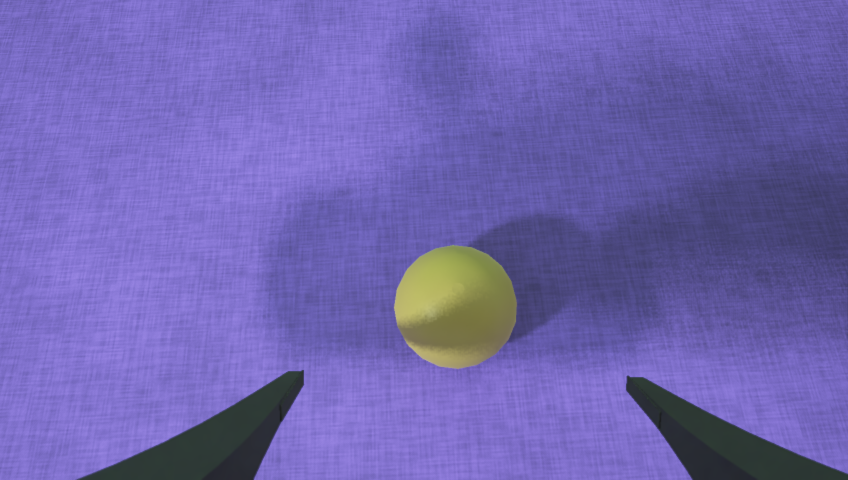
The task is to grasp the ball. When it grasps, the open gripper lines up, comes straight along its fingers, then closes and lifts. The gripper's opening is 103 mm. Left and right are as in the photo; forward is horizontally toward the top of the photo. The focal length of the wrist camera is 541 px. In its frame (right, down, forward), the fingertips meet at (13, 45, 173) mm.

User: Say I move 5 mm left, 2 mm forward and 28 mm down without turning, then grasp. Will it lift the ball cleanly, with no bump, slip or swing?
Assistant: No

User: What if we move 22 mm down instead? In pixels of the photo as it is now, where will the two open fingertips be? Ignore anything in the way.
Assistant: (317, 385) and (605, 390)

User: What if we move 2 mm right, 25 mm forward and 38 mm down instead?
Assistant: (335, 326) and (591, 330)

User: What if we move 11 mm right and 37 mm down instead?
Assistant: (354, 390) and (623, 394)

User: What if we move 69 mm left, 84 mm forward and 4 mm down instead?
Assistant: (147, 156) and (412, 159)

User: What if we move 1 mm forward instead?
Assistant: (304, 373) and (625, 379)
